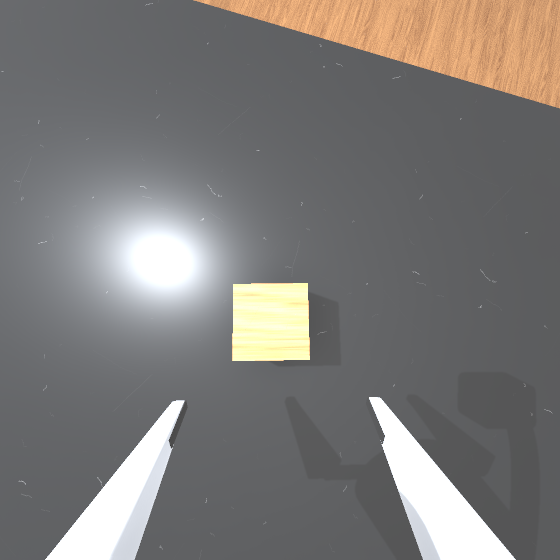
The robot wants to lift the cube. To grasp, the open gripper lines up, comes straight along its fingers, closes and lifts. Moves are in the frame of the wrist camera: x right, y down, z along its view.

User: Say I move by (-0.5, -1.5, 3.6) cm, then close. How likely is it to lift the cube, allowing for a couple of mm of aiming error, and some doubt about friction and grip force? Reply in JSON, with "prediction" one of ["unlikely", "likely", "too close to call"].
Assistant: {"prediction": "unlikely"}

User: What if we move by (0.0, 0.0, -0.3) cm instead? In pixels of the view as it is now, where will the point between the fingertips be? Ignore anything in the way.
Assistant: (277, 404)

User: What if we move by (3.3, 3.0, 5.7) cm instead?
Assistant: (319, 402)

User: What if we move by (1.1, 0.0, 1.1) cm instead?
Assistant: (296, 392)

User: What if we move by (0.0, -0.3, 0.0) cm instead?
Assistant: (277, 395)

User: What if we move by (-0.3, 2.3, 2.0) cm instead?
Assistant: (272, 422)

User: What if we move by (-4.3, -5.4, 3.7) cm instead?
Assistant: (216, 297)

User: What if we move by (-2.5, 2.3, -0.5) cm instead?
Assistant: (229, 452)
